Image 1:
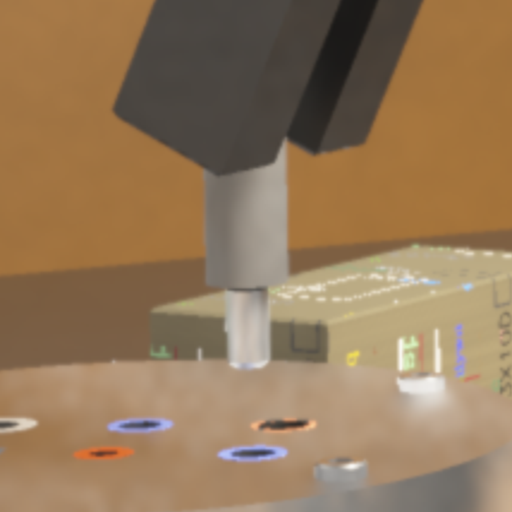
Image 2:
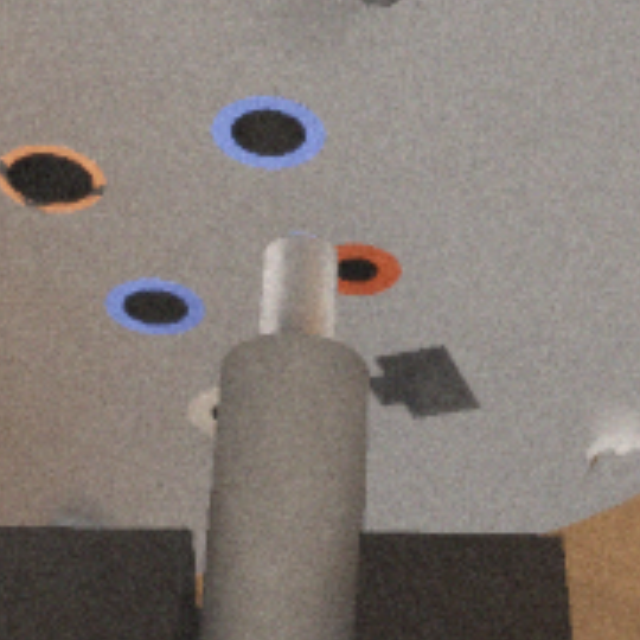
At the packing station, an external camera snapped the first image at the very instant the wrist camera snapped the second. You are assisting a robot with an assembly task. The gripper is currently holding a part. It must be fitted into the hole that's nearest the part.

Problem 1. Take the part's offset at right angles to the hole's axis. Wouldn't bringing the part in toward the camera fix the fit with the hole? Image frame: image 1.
No
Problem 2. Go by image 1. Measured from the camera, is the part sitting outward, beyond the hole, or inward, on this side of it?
Inward
